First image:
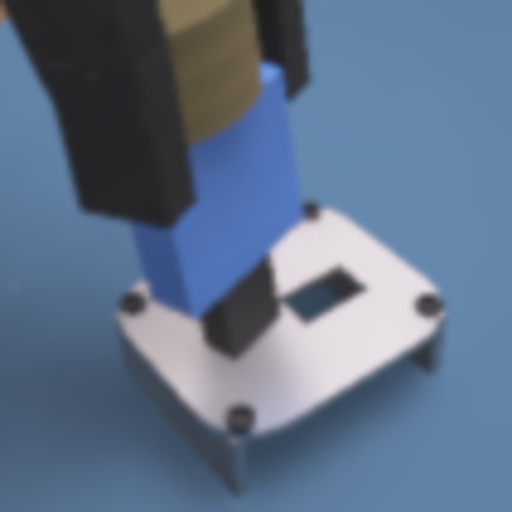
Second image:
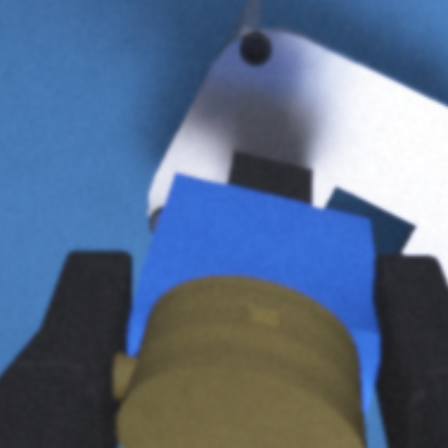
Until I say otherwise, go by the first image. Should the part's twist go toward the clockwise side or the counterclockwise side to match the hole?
clockwise
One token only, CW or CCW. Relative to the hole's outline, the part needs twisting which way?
CW
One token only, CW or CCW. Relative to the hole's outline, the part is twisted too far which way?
CCW
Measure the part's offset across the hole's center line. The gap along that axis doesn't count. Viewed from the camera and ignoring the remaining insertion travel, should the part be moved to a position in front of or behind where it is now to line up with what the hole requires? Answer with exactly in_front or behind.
behind
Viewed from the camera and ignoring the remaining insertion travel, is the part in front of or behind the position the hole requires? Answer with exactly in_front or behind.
in_front
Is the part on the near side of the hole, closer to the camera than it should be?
Yes
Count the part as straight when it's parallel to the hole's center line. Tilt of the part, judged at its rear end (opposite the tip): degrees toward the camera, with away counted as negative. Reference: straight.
-2°
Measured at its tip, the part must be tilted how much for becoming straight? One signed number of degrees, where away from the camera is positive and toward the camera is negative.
+2°
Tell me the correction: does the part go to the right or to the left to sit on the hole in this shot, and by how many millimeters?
To the right, 16.5 millimeters
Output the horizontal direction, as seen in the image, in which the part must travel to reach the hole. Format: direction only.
right
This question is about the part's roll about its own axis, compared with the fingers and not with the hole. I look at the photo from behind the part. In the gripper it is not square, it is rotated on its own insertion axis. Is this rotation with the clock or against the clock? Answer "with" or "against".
with
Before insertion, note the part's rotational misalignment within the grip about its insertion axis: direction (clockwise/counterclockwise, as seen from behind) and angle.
Clockwise, 12°
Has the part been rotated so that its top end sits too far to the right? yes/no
no
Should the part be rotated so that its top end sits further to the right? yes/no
yes
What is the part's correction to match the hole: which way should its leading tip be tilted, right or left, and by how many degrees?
Left, 6 degrees
